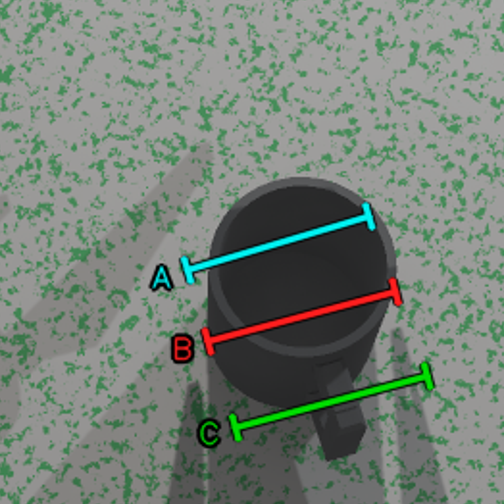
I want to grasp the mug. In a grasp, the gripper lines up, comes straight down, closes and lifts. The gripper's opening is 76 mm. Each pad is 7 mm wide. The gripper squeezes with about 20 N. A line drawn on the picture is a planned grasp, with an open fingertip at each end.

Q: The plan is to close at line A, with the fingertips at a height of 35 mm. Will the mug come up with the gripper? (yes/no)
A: no
